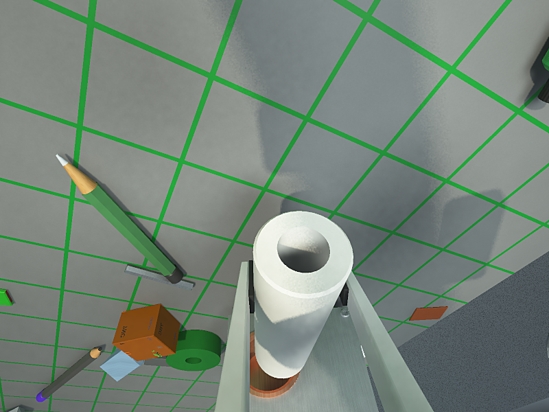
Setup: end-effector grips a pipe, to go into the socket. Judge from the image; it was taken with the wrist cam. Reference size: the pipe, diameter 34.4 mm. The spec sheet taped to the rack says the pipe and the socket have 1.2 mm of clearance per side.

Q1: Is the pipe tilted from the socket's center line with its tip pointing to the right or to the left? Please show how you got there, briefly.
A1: Tip at [281, 348]
50 mm back along its center line: [287, 322]
If it were straight, that would be at [281, 308]
The difference has a component of 4.7 px to the right
At about 1.87 px/mm, that's 4.7 / 1.87 = 2.5 mm
Its back end leans asin(2.5 / 50) = 3° that way, so its tip points to the left
So: Left
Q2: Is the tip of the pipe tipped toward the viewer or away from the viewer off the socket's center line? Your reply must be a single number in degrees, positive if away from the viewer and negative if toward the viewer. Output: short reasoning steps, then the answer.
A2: If it were straight, the pipe would be seen about 23° from end-on
It's seen about 15° from end-on
Its back end leans 23 - 15 = 8° toward the viewer, so its tip points away from the viewer
So: +8
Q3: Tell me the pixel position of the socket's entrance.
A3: [267, 360]
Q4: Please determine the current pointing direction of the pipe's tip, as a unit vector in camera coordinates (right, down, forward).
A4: [-0.04, 0.62, 0.78]
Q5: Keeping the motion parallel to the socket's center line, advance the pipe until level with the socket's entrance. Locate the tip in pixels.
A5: [281, 358]
